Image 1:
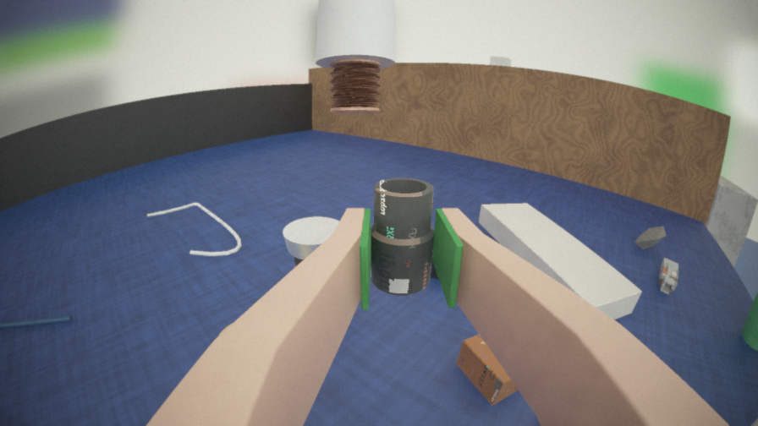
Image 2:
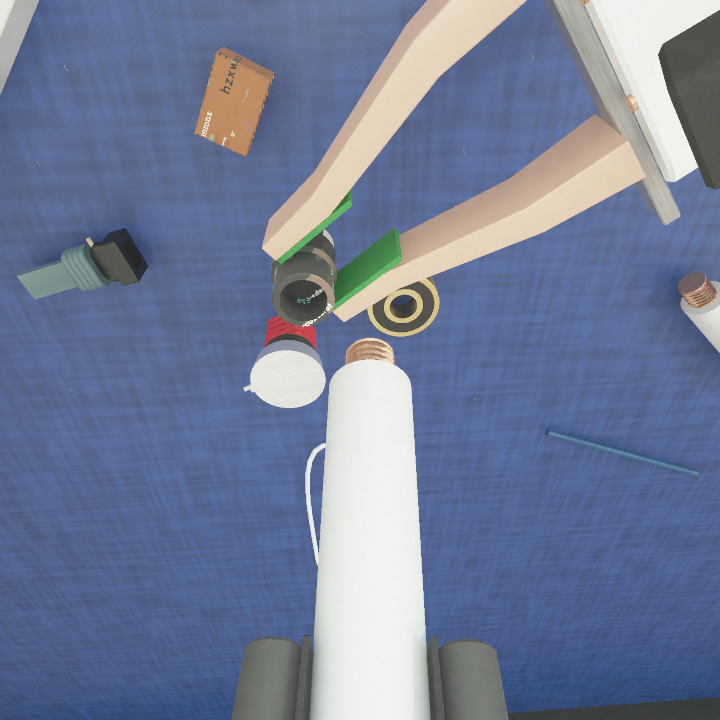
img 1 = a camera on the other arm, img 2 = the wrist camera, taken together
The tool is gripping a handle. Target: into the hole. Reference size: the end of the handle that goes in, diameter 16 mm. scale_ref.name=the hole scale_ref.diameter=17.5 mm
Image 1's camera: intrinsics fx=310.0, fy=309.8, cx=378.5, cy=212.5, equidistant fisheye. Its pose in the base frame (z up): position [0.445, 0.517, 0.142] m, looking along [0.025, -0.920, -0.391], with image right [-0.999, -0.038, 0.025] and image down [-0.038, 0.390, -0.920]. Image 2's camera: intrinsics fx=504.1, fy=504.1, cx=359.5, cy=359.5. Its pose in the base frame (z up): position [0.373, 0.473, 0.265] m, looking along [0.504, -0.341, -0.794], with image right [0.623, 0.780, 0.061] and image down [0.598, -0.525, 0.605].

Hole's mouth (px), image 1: (403, 186)
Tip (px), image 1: (355, 112)
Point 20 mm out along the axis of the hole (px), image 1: (405, 133)
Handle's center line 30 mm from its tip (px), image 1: (356, 21)
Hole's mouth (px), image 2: (303, 301)
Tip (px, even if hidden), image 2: (370, 354)
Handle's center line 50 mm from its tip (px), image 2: (370, 487)
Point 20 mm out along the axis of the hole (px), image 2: (302, 333)
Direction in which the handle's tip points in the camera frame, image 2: [0.02, -0.67, 0.74]
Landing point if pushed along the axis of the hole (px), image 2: (363, 307)
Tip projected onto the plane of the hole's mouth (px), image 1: (356, 198)
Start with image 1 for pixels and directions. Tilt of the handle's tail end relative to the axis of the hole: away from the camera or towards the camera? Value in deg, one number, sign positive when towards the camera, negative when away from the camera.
-6
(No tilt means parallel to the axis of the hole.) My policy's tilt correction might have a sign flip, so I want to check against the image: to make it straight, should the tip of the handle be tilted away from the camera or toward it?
The tip should be tilted away from the camera.
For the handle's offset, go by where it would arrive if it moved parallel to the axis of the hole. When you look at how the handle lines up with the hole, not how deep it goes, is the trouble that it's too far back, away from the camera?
No
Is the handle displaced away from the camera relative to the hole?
No
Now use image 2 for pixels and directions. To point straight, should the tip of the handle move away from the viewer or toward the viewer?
away
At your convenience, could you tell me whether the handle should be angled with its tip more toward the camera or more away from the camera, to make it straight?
Away
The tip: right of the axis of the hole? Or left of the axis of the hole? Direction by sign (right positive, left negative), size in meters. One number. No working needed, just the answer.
0.0216
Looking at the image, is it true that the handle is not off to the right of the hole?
No
